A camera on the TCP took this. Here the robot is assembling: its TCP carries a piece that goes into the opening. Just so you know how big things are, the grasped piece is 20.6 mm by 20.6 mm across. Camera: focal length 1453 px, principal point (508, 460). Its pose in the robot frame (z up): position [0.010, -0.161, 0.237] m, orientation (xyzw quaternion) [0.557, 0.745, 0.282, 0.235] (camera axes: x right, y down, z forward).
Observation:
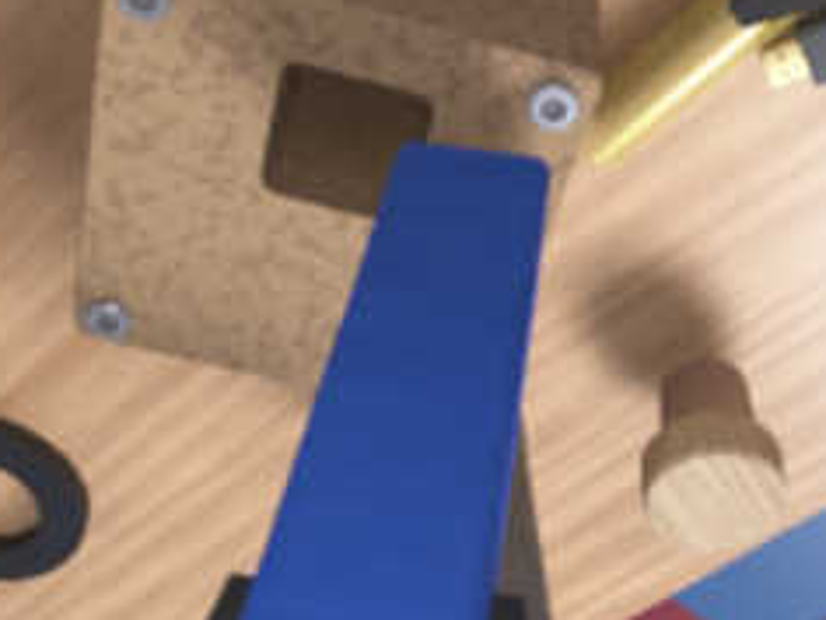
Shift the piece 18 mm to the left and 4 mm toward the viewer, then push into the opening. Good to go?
No. Tilt the piece's back end 4° to the right and 5° away from the viewer, pivoting on its leading end. Twist it 11° clockwise, as seen from its back end. Then make that move, and guide it straight in.
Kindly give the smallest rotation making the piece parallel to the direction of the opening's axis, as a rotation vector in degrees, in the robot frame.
[-4, 5, 0]
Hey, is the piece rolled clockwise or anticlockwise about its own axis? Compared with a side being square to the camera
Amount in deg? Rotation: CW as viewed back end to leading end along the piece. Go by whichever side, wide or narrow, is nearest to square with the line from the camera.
8° anticlockwise
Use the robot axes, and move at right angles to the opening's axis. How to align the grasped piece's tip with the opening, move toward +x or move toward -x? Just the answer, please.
-x
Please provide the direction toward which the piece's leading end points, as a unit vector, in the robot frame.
[0.08, 0.08, -0.99]
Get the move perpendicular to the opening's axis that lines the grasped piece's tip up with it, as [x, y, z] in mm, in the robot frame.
[-2.3, -18.4, 0.0]
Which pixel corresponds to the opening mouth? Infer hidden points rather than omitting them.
(345, 146)
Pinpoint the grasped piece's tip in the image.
(470, 214)
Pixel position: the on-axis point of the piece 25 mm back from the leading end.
(448, 311)
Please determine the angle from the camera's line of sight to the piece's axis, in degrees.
28
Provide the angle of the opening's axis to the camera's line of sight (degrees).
32
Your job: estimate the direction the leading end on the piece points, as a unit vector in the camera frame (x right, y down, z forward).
[0.09, -0.60, 0.79]
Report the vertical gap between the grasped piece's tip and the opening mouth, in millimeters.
5
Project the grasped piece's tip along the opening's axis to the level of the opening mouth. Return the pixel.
(472, 194)
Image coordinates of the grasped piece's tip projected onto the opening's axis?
(340, 166)
